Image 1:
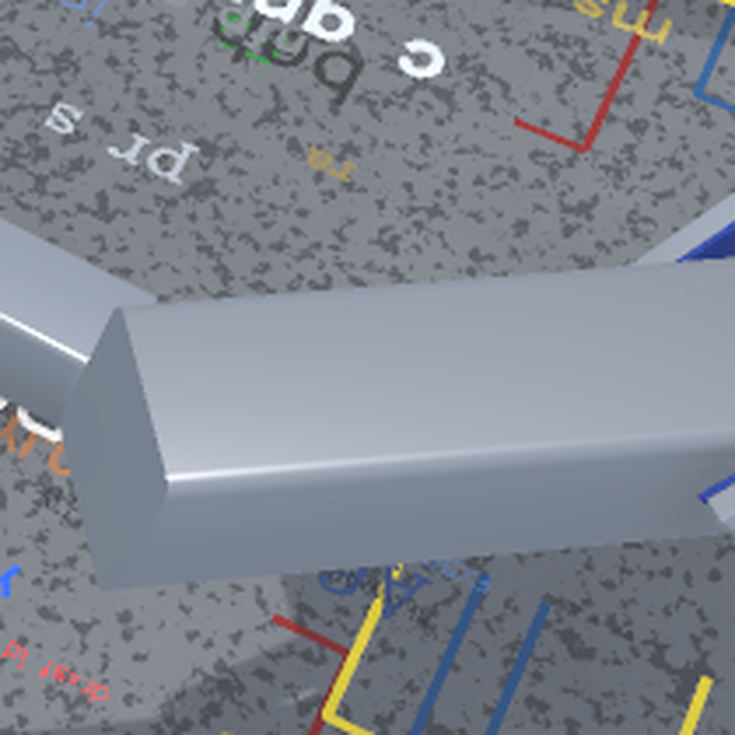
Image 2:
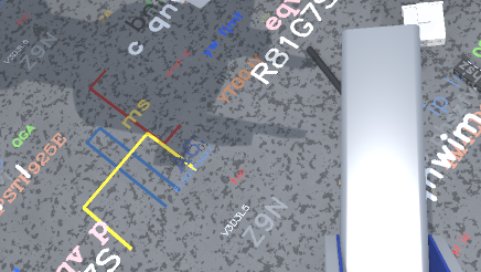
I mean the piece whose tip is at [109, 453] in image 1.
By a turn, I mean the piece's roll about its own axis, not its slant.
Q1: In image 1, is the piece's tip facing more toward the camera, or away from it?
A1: toward
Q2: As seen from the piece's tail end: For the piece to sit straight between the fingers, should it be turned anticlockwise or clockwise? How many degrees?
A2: clockwise, 10°
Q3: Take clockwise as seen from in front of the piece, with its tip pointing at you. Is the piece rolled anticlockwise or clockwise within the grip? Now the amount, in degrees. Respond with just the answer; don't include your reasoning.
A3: clockwise, 10°
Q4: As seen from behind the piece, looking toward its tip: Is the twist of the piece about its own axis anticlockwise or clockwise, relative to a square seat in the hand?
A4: anticlockwise
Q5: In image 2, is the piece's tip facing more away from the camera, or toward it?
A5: away
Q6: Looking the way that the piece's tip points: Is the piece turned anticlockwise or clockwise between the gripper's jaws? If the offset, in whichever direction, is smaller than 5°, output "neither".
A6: anticlockwise
